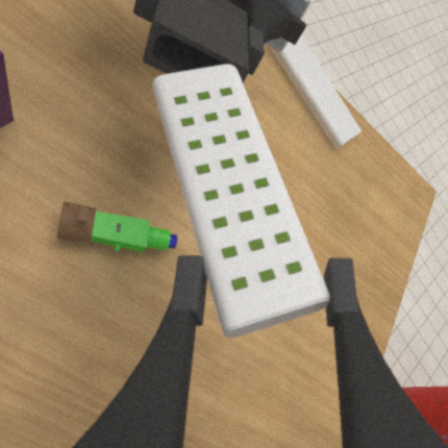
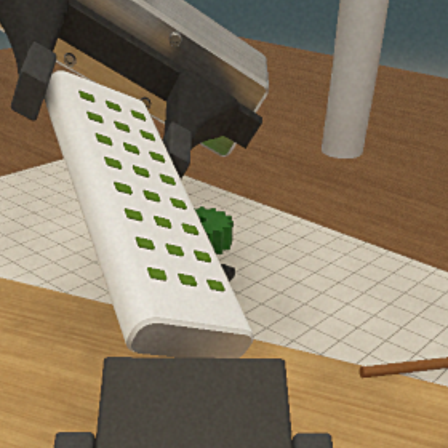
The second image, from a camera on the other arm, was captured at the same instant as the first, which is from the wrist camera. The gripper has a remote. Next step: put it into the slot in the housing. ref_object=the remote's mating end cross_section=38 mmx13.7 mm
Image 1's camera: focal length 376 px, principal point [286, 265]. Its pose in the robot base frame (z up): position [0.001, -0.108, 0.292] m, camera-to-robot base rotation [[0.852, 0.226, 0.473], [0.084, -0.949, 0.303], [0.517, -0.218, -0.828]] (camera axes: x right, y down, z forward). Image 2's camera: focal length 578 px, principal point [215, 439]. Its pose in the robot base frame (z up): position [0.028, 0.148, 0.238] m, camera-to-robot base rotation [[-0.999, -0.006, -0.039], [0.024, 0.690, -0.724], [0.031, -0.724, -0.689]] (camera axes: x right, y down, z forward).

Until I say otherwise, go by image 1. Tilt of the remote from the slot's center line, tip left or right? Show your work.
Tip at [196, 81]
50 mm back along its center line: [226, 169]
If it were straight, that would be at [188, 159]
The difference has a component of 39.6 px right
At about 2.66 px/mm, that's 39.6 / 2.66 = 14.9 mm
Its tail end leans asin(14.9 / 50) = 17° that way, so its tip points left
Answer: Left
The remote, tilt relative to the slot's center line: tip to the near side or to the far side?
Near side
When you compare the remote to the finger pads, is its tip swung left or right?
Left
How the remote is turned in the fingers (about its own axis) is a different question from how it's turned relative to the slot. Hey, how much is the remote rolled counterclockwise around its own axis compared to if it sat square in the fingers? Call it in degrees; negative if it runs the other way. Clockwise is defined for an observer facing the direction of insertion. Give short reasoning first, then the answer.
Across its tip, its midline runs from [155, 88] to [235, 74]
Square in the fingers, that would run from [155, 89] to [235, 73]
So it's rolled about 2° clockwise
Answer: -2
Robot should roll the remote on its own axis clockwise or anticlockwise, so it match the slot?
clockwise
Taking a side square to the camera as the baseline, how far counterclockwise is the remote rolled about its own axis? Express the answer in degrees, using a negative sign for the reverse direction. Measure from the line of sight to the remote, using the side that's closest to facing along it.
-9
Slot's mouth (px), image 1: [196, 66]
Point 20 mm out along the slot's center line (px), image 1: [194, 92]
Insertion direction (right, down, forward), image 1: [-0.07, -0.84, 0.53]
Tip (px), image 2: [194, 344]
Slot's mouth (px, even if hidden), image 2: [194, 381]
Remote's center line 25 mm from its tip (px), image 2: [168, 278]
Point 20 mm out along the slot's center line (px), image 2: [195, 322]
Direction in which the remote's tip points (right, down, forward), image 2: [0.32, 0.83, -0.46]
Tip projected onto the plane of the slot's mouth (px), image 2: [194, 381]
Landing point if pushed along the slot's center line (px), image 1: [197, 66]
